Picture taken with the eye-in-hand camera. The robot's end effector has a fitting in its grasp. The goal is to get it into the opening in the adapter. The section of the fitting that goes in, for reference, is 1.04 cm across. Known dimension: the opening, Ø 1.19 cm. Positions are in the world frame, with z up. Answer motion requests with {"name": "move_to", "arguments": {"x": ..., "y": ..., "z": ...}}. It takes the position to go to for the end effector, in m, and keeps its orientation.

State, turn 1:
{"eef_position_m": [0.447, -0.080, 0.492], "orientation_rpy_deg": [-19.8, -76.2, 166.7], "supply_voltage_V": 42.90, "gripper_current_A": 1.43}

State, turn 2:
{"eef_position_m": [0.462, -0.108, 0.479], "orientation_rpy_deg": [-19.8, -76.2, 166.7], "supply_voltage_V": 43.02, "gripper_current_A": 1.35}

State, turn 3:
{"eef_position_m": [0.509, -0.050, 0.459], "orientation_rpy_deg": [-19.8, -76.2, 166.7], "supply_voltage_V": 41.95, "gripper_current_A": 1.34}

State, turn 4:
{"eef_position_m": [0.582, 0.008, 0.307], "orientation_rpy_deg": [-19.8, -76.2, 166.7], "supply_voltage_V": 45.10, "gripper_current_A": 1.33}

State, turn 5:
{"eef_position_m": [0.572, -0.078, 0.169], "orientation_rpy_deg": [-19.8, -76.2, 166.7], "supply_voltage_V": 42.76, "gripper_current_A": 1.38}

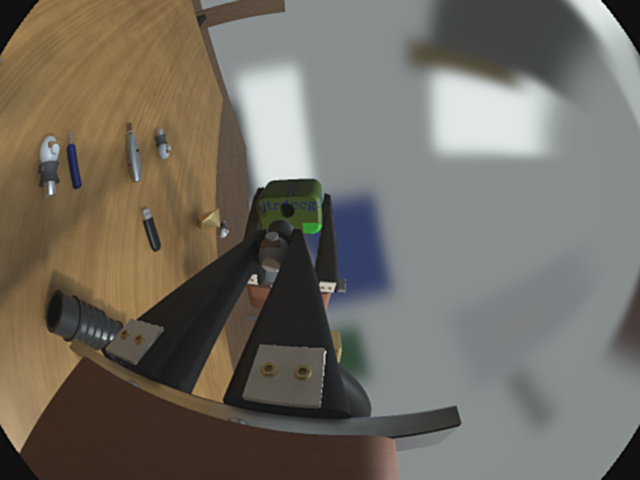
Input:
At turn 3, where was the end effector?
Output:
[0.509, -0.050, 0.459]

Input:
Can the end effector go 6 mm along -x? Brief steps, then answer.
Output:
Now at [0.572, -0.078, 0.169]
Move by [-0.006, 0.000, 0.000]
x: 0.572 - 0.006 = 0.566
y: -0.078 + 0.000 = -0.078
z: 0.169 + 0.000 = 0.169
Answer: {"name": "move_to", "arguments": {"x": 0.566, "y": -0.078, "z": 0.169}}
